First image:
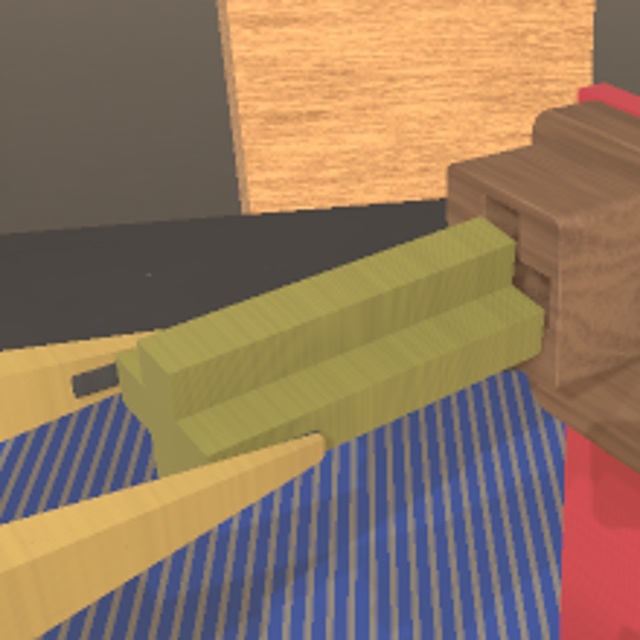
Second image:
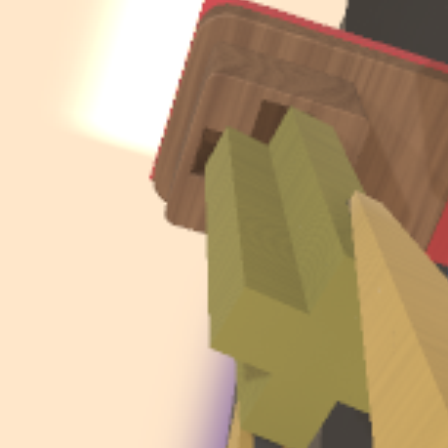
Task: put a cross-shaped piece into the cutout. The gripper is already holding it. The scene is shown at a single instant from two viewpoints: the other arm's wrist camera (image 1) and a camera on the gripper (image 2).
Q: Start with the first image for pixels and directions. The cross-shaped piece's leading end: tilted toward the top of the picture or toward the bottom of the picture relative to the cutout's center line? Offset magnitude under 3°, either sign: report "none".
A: Up

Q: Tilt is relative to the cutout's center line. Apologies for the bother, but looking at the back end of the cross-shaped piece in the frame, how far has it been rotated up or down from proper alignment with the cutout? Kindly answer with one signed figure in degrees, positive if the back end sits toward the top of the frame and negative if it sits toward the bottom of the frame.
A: -4°

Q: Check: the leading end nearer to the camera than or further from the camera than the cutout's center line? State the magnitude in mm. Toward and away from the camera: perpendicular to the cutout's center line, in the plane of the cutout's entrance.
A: 0 mm

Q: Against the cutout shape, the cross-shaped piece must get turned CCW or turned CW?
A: CCW
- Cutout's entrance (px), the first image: (500, 277)
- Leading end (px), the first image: (493, 293)
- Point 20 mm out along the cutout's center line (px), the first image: (436, 297)
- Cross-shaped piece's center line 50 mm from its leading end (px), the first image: (328, 360)
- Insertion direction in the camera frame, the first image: [0.75, -0.32, 0.58]
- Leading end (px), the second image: (278, 175)
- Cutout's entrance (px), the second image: (266, 172)
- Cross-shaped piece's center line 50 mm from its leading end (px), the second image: (297, 254)
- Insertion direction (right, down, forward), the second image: [-0.03, -0.34, 0.94]
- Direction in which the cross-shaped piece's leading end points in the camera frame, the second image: [-0.10, -0.32, 0.94]
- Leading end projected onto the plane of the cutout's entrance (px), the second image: (277, 171)
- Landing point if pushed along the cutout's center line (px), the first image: (503, 289)

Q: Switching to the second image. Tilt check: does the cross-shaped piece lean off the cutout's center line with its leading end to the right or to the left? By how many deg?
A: Left, 4°

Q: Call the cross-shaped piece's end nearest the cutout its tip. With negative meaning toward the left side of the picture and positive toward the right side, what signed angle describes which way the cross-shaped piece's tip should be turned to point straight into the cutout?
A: +4°
